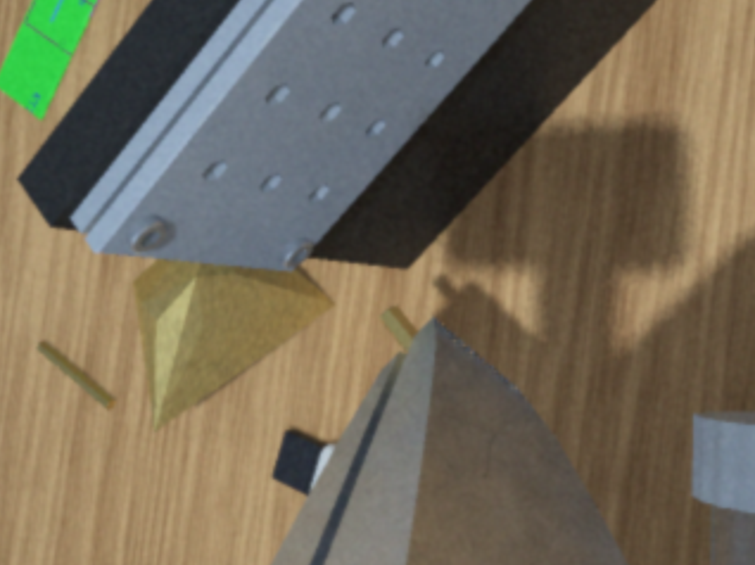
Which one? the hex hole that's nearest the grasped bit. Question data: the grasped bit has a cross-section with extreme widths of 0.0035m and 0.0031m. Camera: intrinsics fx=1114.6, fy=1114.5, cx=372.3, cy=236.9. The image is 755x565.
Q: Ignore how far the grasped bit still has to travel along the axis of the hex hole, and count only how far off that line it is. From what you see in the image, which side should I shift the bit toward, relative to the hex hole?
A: The left
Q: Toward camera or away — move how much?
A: 2.0 mm toward the camera.
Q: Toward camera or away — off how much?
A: 2.0 mm away from the camera.
